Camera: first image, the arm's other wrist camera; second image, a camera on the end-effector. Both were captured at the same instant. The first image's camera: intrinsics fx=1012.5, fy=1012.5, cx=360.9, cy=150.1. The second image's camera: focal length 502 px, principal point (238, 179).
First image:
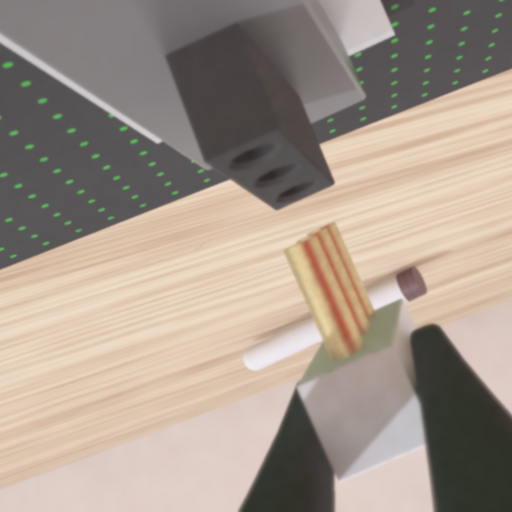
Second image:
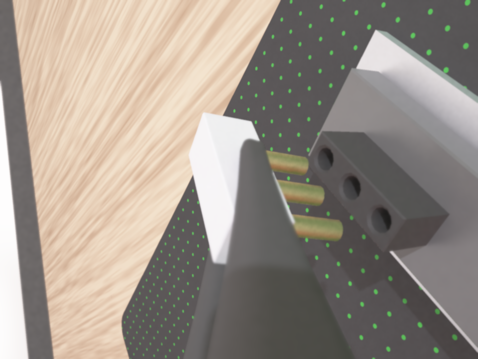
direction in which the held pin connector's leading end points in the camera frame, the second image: [0.92, 0.13, 0.37]
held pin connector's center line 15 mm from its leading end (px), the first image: (354, 332)
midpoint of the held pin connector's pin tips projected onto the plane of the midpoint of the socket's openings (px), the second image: (348, 194)
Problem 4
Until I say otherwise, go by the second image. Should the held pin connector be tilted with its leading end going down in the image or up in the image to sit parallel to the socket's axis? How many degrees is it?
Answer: 10° up
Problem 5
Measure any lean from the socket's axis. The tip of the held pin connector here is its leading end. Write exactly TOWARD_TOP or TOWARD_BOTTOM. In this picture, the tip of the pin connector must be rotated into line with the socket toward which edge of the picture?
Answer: TOWARD_TOP
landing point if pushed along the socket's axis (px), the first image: (285, 171)
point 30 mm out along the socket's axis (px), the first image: (355, 372)
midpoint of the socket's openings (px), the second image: (349, 187)
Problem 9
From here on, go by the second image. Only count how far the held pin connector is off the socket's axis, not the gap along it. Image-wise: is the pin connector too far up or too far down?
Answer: Too far down
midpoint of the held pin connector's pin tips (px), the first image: (311, 234)
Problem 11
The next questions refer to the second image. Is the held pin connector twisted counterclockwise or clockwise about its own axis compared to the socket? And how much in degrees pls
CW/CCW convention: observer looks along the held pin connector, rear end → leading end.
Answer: 0°
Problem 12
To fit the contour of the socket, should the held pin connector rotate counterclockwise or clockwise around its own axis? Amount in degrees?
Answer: 0°
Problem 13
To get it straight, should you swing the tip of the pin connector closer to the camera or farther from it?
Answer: farther
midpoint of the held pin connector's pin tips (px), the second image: (319, 196)
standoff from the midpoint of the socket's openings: 10.1 mm
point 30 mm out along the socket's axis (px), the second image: (252, 193)
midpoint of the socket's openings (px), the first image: (278, 176)
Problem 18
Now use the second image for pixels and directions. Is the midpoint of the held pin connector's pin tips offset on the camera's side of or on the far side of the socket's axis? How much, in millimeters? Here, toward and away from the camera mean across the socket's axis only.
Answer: 0.4 mm to the far side
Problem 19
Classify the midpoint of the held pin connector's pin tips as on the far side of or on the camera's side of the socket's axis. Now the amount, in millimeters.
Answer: 0.4 mm to the far side
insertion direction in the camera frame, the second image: [0.83, -0.03, 0.55]
